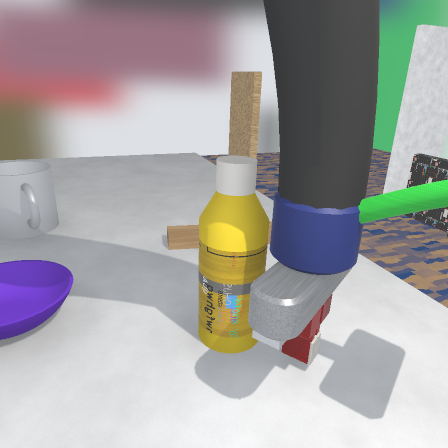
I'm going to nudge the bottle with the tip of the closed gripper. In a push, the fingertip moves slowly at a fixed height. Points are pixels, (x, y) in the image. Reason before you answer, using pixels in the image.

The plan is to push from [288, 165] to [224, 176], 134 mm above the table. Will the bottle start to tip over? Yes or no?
Center of mass: [232, 266]
The push is 134 mm up, and the edge of the base is 25 mm past the center of mass.
Tipping takes table friction over about 0.2, and most tables have more.
Answer: Yes
